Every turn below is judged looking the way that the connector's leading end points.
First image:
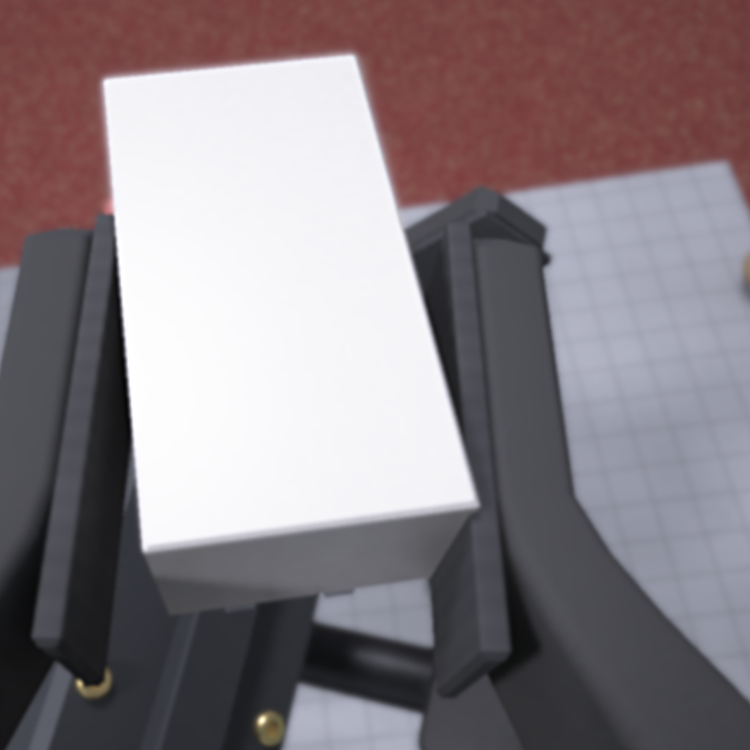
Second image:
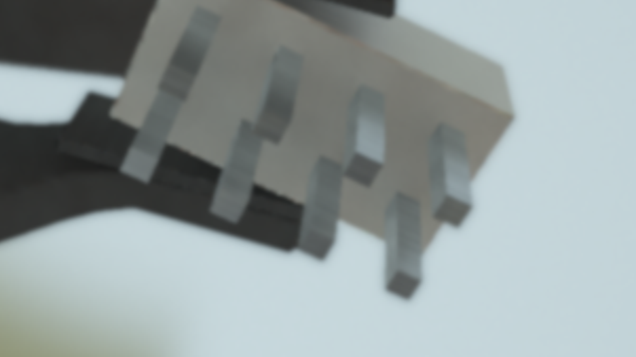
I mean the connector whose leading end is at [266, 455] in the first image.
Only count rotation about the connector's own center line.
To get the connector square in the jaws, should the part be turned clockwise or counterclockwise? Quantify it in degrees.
Clockwise, 10°
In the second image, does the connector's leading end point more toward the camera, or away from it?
Toward
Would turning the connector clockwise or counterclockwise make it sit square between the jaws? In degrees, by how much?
Clockwise, 10°
